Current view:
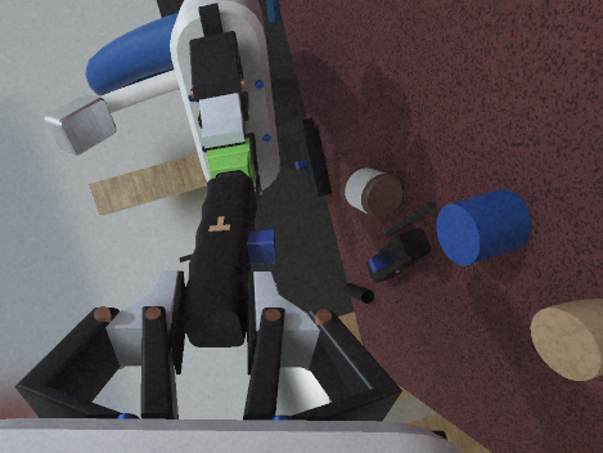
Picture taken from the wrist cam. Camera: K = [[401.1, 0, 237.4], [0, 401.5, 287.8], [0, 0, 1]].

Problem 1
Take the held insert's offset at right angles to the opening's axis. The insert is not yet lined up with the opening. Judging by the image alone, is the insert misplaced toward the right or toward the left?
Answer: Toward the right

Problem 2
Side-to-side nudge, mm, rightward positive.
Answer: -1.1 mm

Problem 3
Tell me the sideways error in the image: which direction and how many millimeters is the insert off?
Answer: Right, 1.1 mm

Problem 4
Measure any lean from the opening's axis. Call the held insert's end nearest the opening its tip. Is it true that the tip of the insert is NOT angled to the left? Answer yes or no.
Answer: yes

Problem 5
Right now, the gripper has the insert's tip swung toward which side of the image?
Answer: Right

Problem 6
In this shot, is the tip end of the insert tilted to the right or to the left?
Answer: It's tilted to the right.

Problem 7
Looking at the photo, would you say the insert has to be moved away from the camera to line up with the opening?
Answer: Yes

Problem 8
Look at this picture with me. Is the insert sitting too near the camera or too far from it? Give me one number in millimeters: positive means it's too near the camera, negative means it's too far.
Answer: +9.8 mm

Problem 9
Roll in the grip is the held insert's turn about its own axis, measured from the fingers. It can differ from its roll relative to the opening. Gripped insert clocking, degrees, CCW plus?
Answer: +10°

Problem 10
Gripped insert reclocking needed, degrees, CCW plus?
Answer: -10°

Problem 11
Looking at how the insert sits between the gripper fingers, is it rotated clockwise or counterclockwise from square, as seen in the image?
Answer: Counterclockwise
